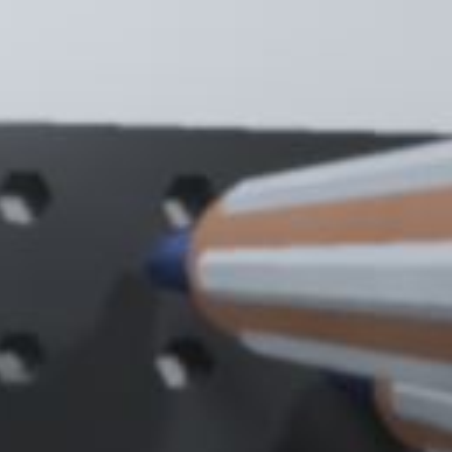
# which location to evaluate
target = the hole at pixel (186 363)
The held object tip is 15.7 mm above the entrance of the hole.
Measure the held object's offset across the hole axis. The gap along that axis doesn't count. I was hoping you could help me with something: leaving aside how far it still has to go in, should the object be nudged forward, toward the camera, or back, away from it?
back
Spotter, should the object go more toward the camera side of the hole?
No
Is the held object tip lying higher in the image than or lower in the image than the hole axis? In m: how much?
0.0167 m higher
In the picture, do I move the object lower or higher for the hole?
Move it lower in the picture.
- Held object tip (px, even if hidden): (170, 263)
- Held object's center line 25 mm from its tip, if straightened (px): (224, 263)
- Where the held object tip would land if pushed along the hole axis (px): (144, 263)
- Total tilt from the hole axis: 0°
